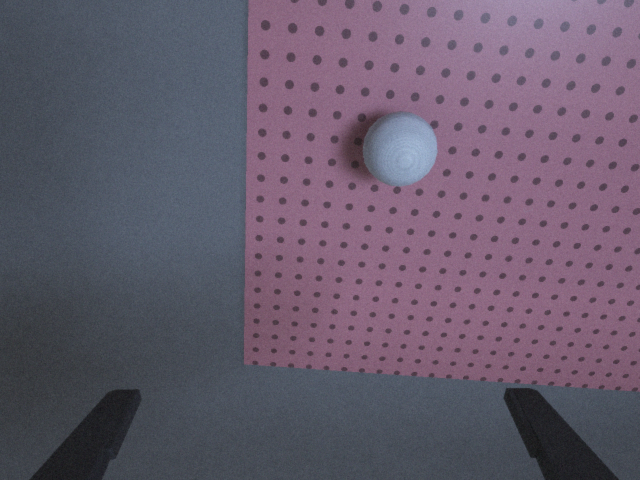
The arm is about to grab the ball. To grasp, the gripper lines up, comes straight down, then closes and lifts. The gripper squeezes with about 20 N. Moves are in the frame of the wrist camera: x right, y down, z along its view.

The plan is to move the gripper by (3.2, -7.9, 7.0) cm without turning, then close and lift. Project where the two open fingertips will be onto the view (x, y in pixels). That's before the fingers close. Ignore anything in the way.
(279, 155) and (508, 154)

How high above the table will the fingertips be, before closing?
1.6 cm

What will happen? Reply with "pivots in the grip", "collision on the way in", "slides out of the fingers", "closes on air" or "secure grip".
secure grip

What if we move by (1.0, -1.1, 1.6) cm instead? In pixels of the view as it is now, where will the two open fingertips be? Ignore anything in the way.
(193, 339) and (512, 337)

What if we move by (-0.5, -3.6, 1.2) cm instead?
(139, 262) and (468, 260)

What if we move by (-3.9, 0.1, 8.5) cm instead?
(132, 332) and (345, 331)
